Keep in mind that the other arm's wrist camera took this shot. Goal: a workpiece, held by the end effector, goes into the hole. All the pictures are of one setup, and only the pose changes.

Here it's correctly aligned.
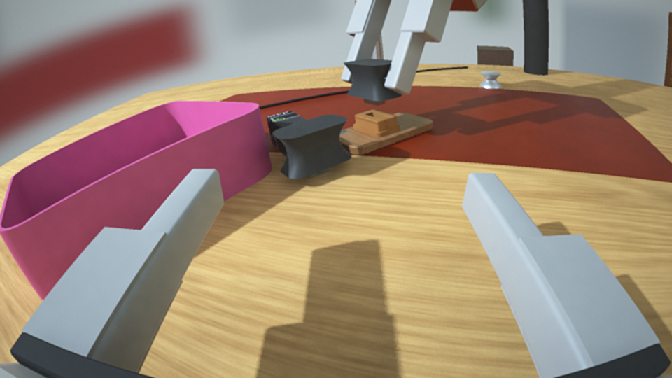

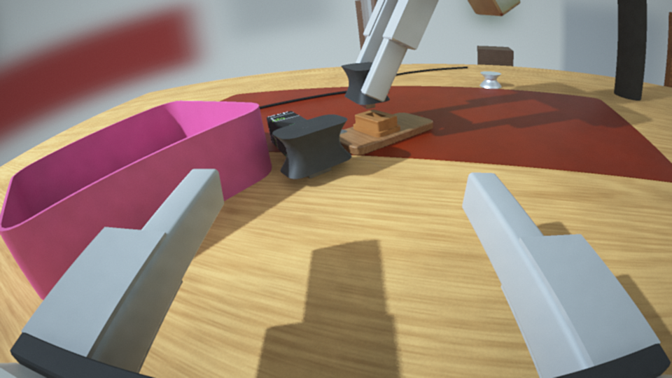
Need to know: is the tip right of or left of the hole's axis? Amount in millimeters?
5.6 mm left

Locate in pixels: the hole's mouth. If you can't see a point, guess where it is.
x=375, y=115

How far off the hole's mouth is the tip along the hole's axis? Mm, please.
5.6 mm

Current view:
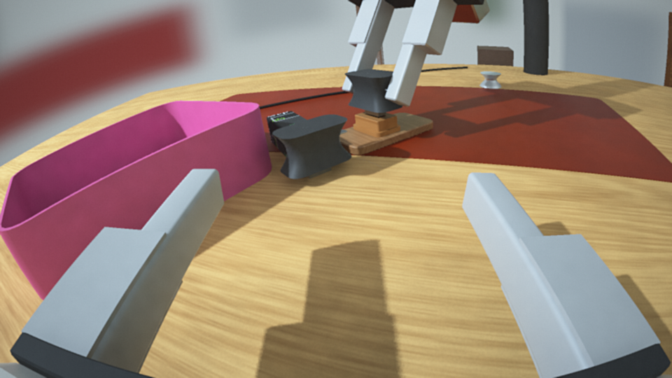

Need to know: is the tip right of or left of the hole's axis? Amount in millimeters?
0.0 mm

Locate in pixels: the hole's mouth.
x=375, y=115

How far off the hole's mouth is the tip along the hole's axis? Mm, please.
0.9 mm

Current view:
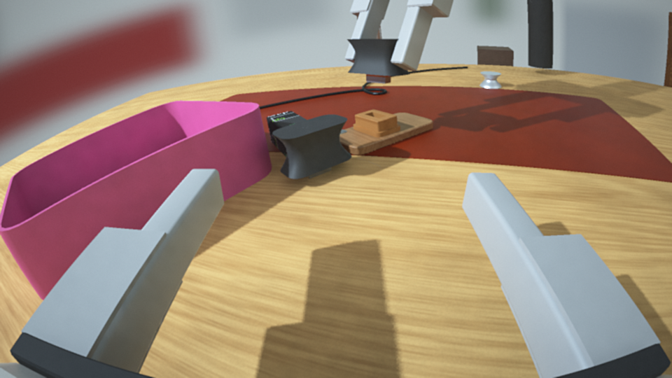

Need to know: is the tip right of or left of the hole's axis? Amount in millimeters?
4.2 mm right

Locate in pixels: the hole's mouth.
x=375, y=115

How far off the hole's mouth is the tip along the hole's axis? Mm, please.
25.3 mm

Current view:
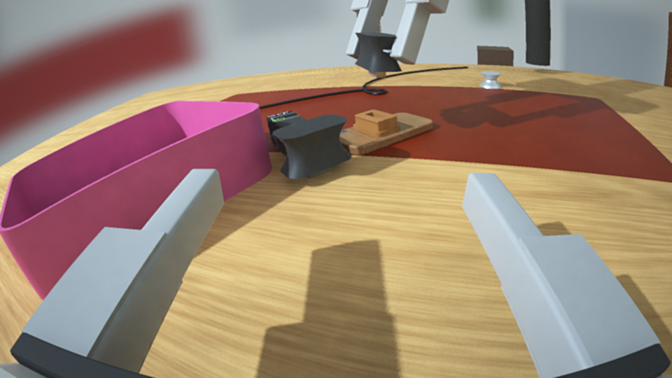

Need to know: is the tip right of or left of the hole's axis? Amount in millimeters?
3.6 mm right

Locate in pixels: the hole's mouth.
x=375, y=115

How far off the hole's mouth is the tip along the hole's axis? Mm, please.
28.1 mm
